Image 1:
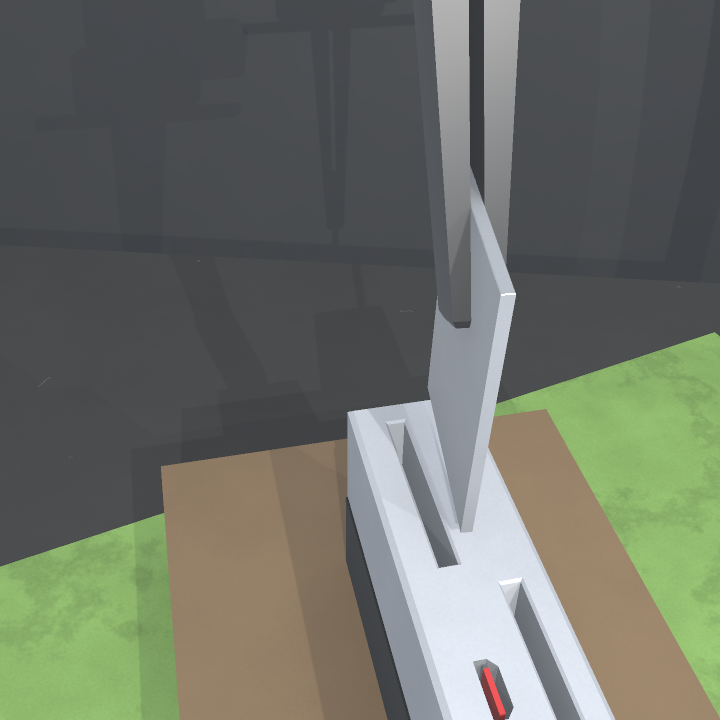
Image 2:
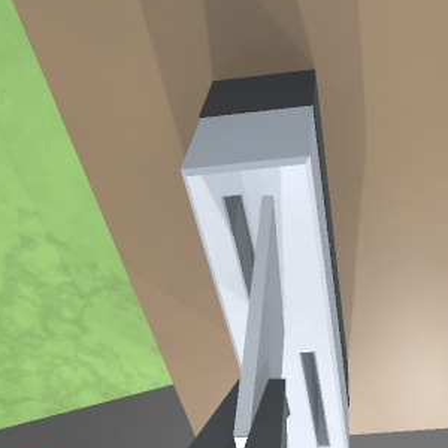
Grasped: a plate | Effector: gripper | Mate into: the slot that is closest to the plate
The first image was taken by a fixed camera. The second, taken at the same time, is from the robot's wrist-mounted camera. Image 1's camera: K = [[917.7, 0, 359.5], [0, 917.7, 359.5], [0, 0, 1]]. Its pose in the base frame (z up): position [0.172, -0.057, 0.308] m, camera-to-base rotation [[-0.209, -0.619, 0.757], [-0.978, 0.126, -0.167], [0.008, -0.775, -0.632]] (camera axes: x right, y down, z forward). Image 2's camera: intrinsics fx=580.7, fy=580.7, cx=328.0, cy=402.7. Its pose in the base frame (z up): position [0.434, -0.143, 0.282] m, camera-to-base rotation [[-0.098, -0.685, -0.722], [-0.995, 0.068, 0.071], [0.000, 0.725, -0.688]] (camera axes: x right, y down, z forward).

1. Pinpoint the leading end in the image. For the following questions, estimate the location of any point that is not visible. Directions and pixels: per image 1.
(448, 454)

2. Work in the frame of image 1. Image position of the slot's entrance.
(420, 487)

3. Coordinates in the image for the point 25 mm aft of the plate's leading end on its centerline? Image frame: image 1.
(457, 390)

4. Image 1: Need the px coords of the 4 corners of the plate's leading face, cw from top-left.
(427, 387), (437, 386), (472, 532), (460, 533)

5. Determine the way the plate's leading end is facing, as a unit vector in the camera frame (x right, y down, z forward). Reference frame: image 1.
[-0.02, 0.71, 0.70]

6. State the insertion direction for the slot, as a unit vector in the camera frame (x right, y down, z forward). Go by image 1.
[-0.01, 0.78, 0.63]

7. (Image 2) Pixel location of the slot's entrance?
(250, 275)

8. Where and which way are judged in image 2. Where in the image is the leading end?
(274, 270)

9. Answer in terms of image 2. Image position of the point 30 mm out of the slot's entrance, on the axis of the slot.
(240, 337)

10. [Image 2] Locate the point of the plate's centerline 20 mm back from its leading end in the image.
(270, 316)

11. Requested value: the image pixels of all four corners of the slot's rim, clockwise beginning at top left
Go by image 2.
(223, 197), (240, 196), (272, 338), (258, 339)

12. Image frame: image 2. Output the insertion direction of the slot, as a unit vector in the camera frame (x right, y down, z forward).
[0.00, -0.73, 0.69]

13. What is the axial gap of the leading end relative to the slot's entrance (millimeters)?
5.7 mm

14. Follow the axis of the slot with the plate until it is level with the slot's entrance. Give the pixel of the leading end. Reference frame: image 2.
(275, 259)

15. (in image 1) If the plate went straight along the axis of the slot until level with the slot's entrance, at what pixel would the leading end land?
(446, 469)

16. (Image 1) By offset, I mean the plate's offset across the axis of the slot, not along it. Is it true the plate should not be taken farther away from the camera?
Yes

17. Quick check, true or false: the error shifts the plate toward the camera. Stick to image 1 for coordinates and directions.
False

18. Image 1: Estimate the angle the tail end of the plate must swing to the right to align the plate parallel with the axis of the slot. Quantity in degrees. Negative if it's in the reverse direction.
-1.4

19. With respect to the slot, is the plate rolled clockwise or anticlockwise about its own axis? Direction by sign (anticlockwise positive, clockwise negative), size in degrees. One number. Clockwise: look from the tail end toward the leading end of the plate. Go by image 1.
-6.1

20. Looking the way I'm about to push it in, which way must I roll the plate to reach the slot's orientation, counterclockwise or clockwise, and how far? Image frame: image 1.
Counterclockwise, 6.1°.

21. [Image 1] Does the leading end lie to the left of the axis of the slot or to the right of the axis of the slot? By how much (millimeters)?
right, 6.7 mm

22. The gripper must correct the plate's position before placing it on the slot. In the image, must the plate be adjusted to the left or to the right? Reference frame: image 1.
To the left

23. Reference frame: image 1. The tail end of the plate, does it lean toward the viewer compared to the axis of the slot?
yes
